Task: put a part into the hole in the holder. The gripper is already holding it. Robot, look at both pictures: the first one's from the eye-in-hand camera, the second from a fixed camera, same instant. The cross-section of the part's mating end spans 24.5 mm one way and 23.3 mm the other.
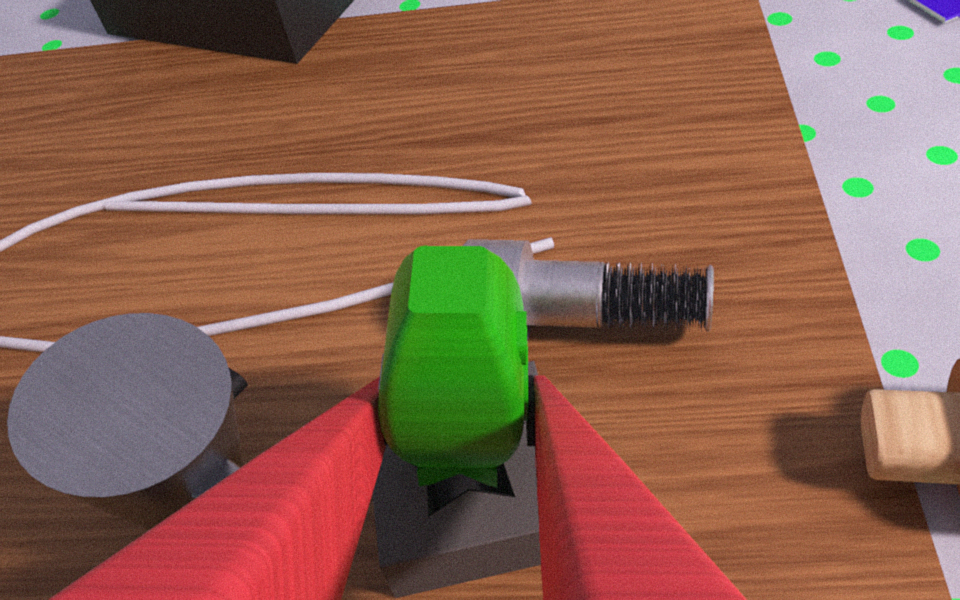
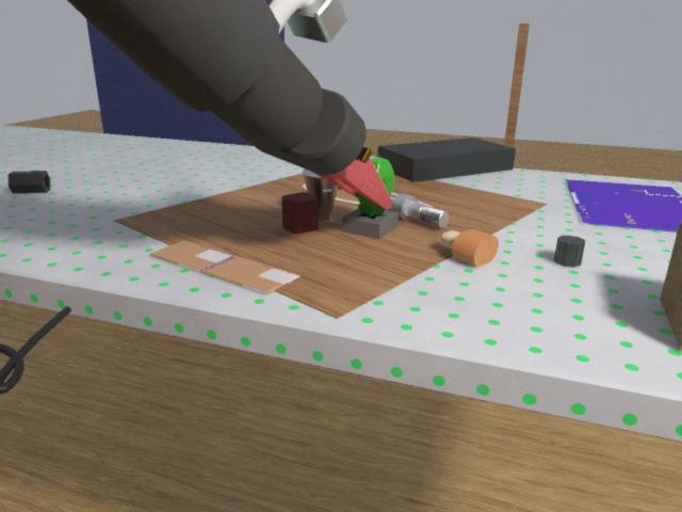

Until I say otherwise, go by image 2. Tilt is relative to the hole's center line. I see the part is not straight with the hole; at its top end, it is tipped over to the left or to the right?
It is tipped to the right.
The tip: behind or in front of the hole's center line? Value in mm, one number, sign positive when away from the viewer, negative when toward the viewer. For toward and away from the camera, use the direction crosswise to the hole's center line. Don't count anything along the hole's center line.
0.2
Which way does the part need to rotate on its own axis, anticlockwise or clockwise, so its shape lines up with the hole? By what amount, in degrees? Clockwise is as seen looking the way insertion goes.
11.2° anticlockwise
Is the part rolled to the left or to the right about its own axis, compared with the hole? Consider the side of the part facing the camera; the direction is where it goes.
Left
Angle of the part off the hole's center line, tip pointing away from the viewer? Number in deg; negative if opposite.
3.3
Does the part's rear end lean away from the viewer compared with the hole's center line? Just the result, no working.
No
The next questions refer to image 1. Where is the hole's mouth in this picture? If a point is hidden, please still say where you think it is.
x=462, y=455
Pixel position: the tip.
x=460, y=451
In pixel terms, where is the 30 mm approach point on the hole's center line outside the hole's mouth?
x=436, y=368
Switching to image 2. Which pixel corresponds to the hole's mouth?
x=370, y=214
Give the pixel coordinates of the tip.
x=370, y=213
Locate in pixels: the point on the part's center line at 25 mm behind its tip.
x=374, y=187
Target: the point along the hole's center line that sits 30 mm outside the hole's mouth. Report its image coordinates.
x=371, y=183
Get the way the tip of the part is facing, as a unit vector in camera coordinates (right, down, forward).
[-0.11, 0.89, 0.44]
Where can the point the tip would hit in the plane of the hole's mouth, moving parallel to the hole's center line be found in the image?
x=370, y=214
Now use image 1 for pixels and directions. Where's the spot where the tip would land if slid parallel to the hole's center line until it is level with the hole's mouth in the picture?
x=461, y=455
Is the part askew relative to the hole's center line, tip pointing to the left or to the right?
Left
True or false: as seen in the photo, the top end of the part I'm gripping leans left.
False
